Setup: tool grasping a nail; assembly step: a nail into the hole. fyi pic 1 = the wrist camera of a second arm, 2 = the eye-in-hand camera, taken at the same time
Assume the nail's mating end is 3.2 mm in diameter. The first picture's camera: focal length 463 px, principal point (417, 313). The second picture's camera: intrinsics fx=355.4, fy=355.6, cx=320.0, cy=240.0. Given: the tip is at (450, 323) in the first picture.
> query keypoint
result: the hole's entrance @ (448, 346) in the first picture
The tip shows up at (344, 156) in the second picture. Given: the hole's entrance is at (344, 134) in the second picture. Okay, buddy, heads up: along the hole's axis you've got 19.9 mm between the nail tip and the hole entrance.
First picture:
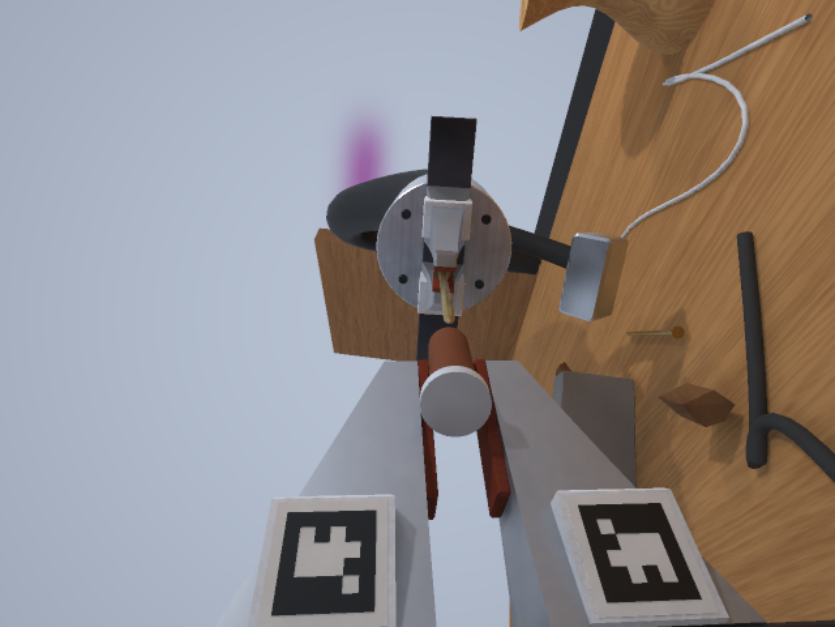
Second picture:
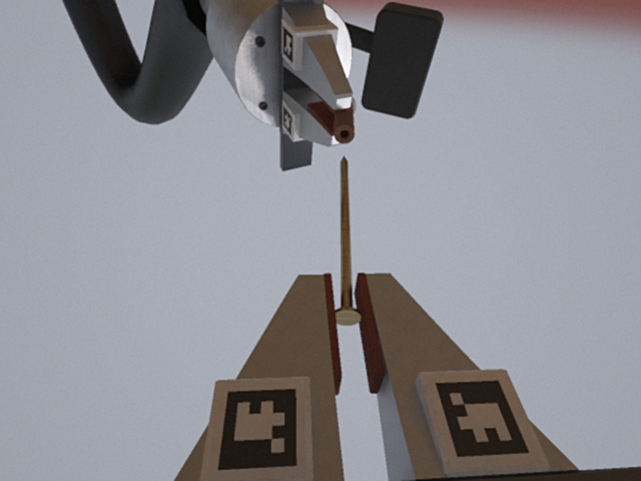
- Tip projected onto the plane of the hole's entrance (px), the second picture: (343, 131)
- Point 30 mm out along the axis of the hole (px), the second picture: (345, 173)

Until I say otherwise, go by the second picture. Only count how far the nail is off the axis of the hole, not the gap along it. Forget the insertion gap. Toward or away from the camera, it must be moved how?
Away from the camera

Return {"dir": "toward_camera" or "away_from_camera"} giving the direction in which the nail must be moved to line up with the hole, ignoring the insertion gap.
{"dir": "away_from_camera"}
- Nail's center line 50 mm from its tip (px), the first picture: (444, 284)
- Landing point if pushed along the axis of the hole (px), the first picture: (453, 348)
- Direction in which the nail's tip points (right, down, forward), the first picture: [-0.02, 0.27, -0.96]
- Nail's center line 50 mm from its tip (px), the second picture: (345, 246)
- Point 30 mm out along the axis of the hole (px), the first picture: (444, 311)
